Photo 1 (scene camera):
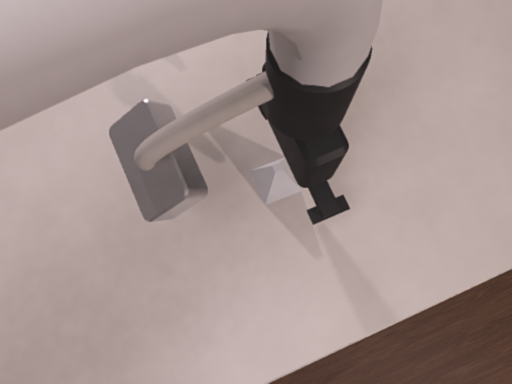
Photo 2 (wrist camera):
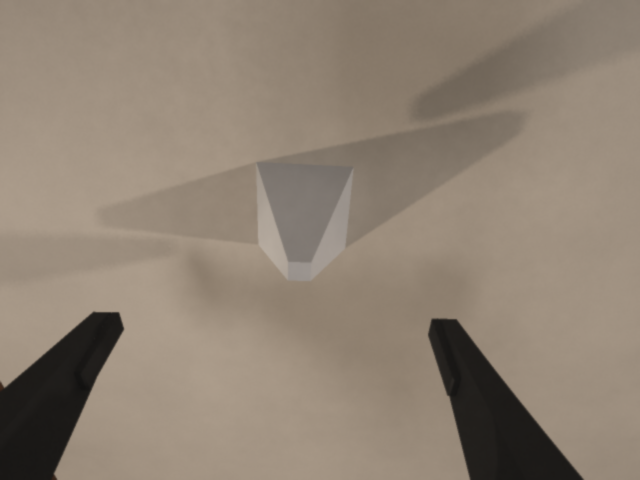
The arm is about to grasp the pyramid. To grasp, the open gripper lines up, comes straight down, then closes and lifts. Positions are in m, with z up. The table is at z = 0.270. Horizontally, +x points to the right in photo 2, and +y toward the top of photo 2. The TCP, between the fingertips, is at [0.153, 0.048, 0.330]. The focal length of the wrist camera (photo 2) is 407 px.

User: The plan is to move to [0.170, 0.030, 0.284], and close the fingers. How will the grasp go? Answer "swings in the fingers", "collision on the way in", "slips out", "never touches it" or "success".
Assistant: never touches it

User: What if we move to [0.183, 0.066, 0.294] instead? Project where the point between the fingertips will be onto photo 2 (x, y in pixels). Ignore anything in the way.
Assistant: [364, 217]

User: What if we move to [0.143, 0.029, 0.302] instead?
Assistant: [260, 310]
